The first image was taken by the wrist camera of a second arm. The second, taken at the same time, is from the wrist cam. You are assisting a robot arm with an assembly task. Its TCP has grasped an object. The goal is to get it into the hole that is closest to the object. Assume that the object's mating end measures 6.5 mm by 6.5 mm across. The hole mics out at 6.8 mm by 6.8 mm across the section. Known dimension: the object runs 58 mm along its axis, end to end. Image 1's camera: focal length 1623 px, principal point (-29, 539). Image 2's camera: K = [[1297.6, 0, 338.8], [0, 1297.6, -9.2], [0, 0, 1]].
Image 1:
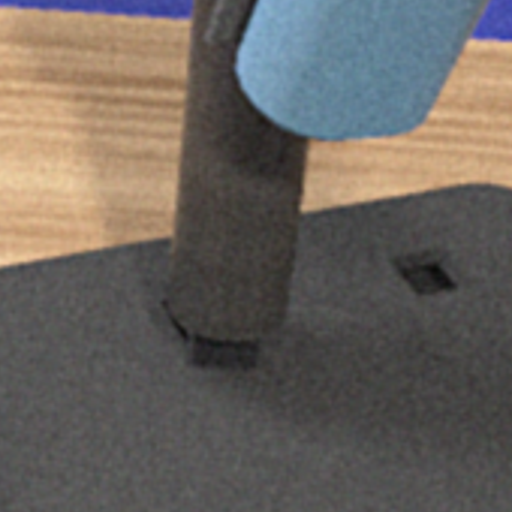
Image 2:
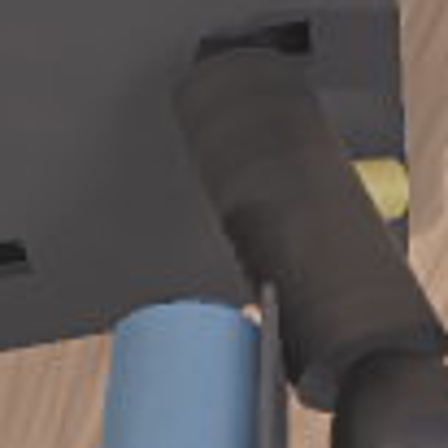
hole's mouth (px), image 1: (201, 315)
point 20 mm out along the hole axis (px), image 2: (309, 186)
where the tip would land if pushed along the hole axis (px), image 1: (219, 358)
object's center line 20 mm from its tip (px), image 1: (242, 163)
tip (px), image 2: (220, 58)
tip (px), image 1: (221, 350)

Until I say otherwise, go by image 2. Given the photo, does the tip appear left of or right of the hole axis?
left

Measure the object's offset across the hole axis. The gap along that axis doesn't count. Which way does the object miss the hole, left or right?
left

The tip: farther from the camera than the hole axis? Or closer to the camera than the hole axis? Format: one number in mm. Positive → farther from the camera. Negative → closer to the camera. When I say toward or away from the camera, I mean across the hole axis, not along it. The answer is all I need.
-1.1

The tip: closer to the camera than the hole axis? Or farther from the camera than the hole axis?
closer
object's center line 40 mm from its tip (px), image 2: (371, 361)
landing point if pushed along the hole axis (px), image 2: (219, 51)

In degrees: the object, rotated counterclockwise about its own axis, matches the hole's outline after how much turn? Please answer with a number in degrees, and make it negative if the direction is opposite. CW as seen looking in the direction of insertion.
+21

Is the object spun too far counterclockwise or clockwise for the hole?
Clockwise

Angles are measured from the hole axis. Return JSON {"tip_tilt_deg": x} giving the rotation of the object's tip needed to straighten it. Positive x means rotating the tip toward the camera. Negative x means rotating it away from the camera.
{"tip_tilt_deg": -3}

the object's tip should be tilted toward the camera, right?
no

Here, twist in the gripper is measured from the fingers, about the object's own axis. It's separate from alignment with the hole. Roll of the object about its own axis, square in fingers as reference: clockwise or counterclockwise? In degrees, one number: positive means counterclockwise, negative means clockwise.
-21
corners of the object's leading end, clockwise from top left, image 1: (186, 334), (250, 336), (256, 367), (191, 365)
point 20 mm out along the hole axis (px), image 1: (233, 154)

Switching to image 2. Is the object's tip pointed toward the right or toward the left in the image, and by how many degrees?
Toward the left, 13°

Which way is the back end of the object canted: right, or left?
It's canted right.
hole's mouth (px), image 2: (281, 47)

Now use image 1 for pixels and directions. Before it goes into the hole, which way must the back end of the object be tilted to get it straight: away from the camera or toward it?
The back end must be tilted 12° toward the camera.

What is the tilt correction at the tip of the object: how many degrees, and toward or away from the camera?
12° away from the camera

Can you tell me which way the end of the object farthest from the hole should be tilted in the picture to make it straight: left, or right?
Right
